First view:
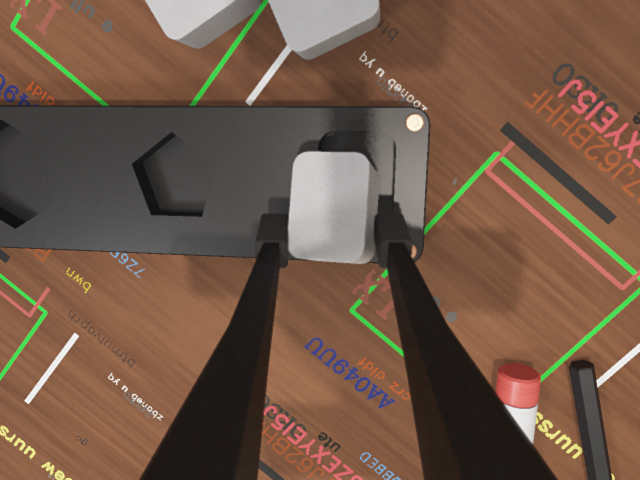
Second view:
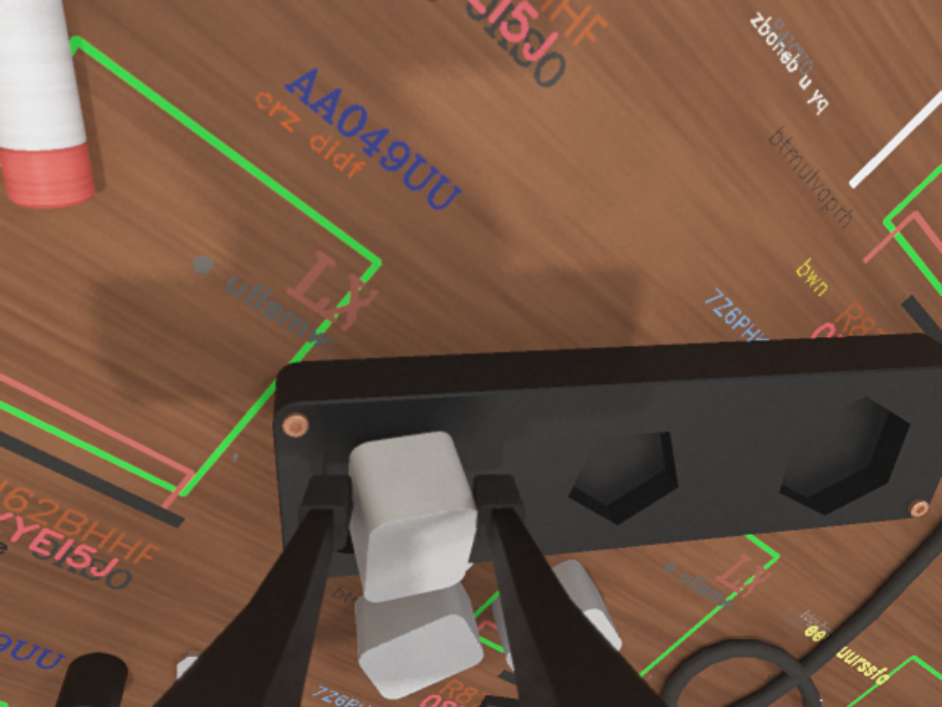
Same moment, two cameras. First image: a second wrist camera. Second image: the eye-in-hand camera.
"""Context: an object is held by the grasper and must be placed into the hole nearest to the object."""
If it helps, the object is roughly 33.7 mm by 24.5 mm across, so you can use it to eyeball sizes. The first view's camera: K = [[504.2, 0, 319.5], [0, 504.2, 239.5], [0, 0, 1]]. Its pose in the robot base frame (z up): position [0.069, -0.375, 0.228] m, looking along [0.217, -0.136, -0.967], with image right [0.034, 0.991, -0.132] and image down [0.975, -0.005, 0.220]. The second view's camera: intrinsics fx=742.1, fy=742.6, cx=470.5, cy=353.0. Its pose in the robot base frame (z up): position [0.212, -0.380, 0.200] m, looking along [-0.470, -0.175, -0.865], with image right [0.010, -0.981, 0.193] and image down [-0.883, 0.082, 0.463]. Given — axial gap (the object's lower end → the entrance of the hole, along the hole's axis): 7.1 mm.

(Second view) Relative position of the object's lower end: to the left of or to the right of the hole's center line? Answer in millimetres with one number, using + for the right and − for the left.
5.3

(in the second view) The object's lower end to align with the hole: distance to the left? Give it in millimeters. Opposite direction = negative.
5.3

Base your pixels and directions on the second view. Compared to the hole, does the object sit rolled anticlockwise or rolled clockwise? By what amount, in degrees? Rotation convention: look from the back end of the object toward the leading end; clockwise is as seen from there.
Clockwise, 1°

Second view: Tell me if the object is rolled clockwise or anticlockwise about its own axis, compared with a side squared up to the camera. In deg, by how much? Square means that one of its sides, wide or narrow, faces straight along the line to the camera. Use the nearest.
Clockwise, 13°

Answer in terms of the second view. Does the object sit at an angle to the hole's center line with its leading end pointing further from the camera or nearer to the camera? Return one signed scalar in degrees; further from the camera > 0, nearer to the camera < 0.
-18

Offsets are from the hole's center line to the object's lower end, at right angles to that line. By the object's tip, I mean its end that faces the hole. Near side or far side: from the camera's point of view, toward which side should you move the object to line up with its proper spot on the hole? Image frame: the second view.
Far side

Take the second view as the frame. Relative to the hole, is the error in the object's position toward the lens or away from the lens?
Toward the lens
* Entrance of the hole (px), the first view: [355, 183]
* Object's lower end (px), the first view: [342, 214]
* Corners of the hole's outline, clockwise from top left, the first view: [318, 130], [396, 131], [392, 234], [317, 231]
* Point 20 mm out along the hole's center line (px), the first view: [351, 190]
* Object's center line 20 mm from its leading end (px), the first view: [328, 206]
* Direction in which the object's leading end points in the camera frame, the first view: [0.25, 0.08, 0.97]
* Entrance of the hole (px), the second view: [379, 496]
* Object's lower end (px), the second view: [398, 480]
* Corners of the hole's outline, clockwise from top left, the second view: [321, 441], [433, 434], [429, 546], [327, 556]
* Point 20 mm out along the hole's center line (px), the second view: [386, 550]
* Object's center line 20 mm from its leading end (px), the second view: [418, 551]
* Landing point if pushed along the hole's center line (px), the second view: [395, 463]
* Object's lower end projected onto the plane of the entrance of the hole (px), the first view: [344, 211]
